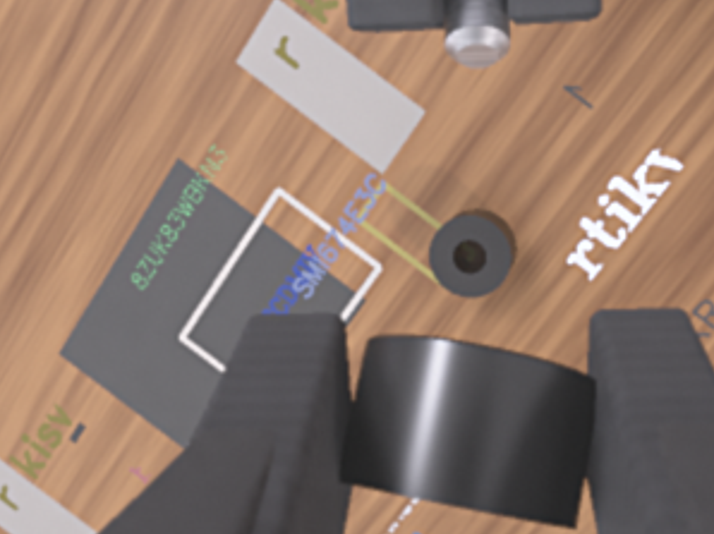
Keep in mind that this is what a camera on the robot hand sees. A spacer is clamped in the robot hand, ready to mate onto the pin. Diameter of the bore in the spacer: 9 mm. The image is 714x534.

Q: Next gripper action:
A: Tilt the spacer's rear end 12° right and 8° closer to the camera, pivoting on its leading end. Move the spacer 0.9 mm farther from the camera. Then push it straight on.
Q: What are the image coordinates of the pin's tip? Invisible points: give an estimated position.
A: (477, 56)
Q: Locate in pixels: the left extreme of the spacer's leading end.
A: (367, 340)
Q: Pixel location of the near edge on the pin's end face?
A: (477, 43)
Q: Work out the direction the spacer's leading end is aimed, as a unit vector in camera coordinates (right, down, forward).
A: [0.19, -0.96, 0.19]
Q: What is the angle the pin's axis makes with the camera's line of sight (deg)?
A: 56°
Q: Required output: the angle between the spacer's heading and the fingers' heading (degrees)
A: 54°
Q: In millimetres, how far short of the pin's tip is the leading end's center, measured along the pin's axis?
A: 33.4 mm
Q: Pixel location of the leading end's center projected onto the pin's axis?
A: (480, 365)
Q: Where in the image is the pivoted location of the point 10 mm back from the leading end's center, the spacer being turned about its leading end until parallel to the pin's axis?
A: (484, 472)
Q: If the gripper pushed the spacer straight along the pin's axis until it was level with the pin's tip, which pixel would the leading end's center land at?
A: (479, 51)
